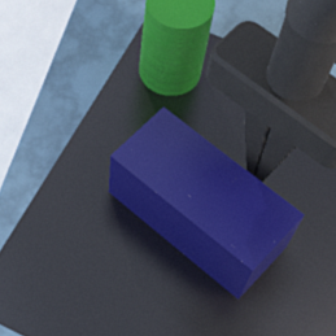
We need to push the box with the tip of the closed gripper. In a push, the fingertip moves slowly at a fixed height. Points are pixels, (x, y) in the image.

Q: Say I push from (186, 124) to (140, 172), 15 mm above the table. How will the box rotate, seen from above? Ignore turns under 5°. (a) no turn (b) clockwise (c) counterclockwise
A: c
